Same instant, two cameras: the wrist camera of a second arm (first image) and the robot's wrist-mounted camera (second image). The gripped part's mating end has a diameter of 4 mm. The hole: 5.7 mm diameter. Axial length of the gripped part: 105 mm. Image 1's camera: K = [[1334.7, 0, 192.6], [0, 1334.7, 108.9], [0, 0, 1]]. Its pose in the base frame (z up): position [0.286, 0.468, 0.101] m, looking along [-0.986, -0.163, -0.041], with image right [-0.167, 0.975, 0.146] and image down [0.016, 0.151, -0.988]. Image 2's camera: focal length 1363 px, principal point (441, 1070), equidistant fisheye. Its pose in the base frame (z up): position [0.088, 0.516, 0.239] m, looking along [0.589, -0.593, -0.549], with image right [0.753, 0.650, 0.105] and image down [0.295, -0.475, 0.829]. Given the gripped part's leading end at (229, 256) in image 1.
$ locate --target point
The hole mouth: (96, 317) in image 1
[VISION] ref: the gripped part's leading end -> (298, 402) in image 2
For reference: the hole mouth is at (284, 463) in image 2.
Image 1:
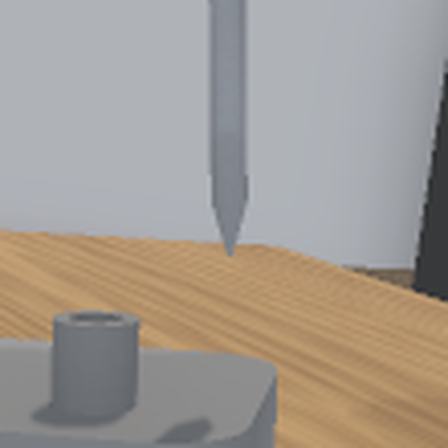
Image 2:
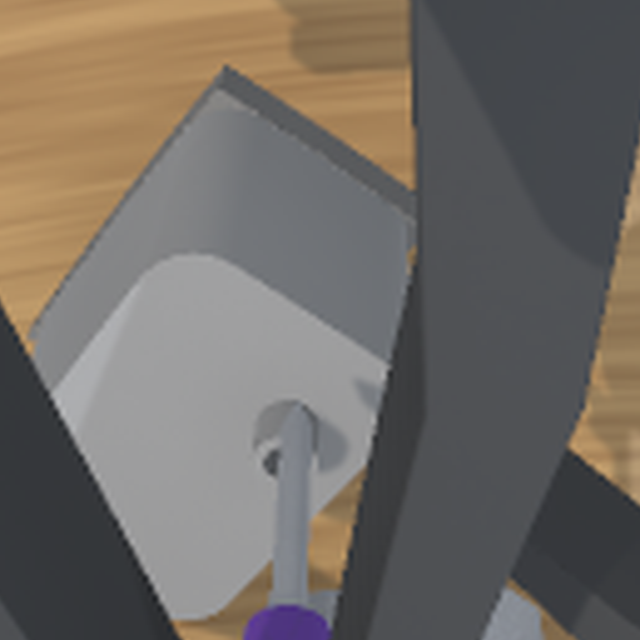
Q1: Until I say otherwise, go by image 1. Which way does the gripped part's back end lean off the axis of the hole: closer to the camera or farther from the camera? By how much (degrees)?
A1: Closer, 2 degrees
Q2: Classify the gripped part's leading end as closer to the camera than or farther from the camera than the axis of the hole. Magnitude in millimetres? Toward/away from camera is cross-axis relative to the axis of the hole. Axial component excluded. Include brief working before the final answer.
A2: Image 1: tip at (229, 256), hole at (96, 317)
Image 2: tip at (298, 402), hole at (284, 463)
Let g be the gap along the axis, d the offset away from image 1's camera, and s the offset to the right in image 1
s ≈ 14.1 mm
In image 1 it looks 6.9 mm out along the axis: 0.98 g + 0.18 d - 0.01 s = 6.9
In image 2 it looks 1.0 mm across the axis (right is positive): -0.93 d + 0.37 s = 1.0
Solving: g = 6.4 mm, d = 4.5 mm
Answer: Farther, 4.5 mm
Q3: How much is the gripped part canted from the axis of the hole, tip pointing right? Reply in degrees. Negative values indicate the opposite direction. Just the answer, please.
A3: 3
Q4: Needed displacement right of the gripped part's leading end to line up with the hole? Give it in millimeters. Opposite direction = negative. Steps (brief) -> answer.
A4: Tip at (229, 256), hole at (96, 317)
Gap along the axis ≈ 6.3 mm
Pushed straight in, it lands at (228, 314)
Its miss has a component of 131.6 px right
Scale that way ≈ 9.35 px/mm
Offset = 131.6 / 9.35 = 14.1 mm
Answer: -14.1
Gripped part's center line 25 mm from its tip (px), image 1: (227, 25)
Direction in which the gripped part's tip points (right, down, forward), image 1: [0.01, 1.00, 0.06]
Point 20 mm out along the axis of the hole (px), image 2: (276, 554)
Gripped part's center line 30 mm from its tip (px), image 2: (290, 560)
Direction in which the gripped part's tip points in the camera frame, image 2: [-0.04, -0.91, 0.42]
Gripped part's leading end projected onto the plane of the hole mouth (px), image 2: (300, 376)
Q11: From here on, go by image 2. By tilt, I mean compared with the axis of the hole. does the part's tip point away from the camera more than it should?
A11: no
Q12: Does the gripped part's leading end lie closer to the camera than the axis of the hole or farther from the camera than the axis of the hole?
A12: Closer
